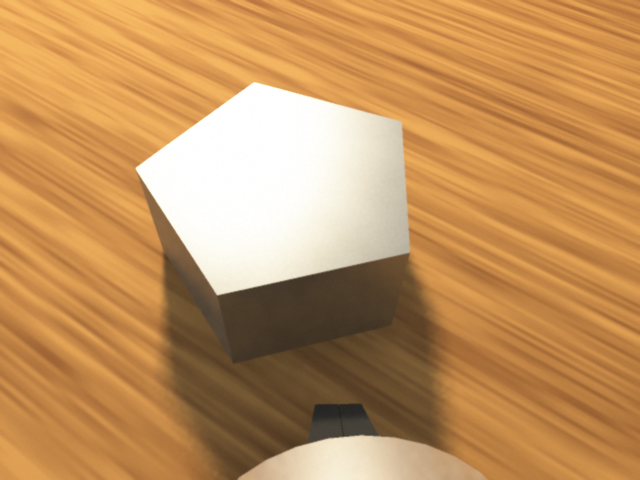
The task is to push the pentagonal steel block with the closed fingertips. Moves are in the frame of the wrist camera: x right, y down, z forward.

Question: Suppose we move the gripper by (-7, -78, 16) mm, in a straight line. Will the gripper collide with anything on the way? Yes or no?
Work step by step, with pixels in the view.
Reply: Path of the gripper's tip: (337, 422) to (312, 150)
Height above the table: 4 mm to 38 mm
After 25 mm, a finger hits the pentagonal steel block at (307, 313).
Answer: Yes

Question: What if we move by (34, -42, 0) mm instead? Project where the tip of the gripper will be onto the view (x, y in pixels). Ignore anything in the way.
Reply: (458, 271)

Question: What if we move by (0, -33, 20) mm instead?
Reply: (335, 295)

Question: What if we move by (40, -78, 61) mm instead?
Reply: (435, 170)
